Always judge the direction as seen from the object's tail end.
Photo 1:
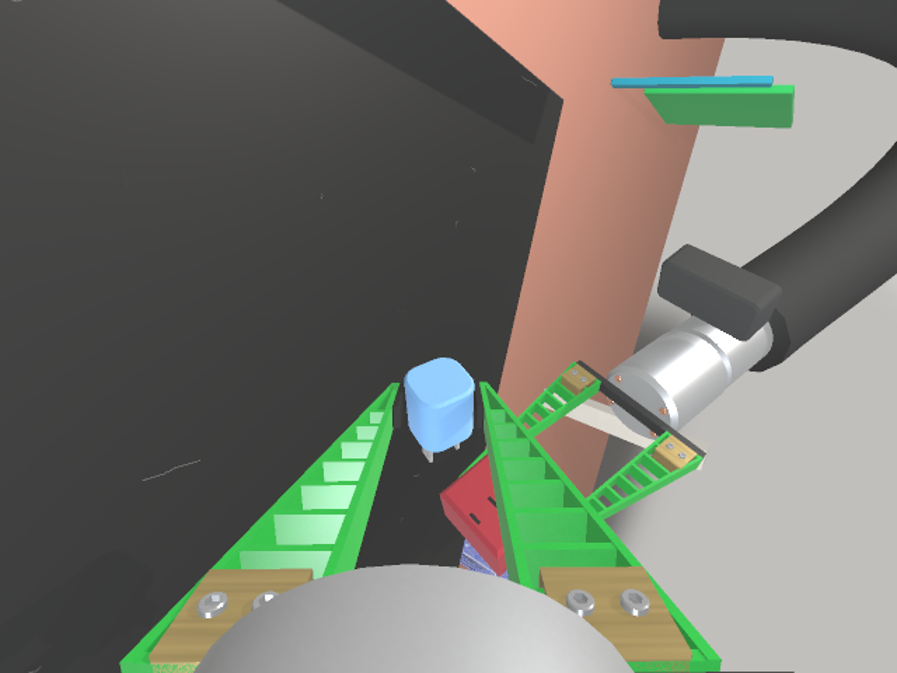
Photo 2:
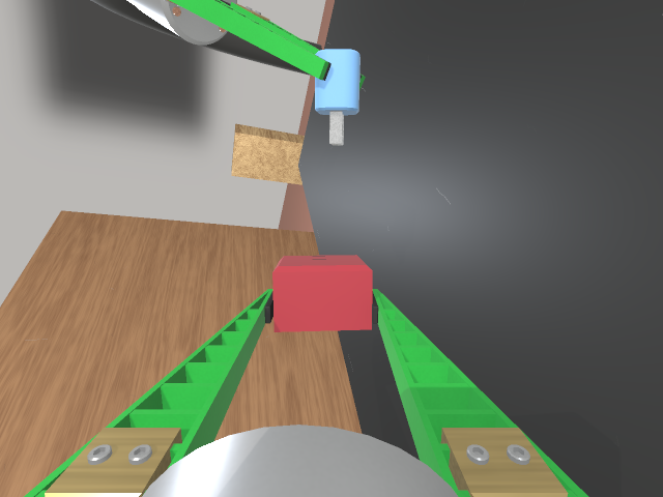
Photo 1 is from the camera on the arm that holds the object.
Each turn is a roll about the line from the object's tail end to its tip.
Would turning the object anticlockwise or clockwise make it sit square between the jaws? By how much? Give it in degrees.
30 deg clockwise
